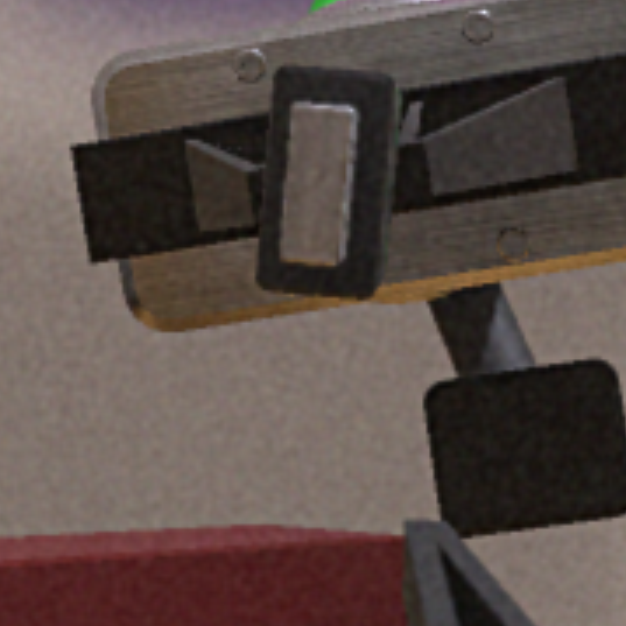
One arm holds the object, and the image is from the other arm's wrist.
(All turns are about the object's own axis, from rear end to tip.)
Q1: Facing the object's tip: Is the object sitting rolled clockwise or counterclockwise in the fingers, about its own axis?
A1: Clockwise
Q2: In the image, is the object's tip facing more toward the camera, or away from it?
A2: Toward
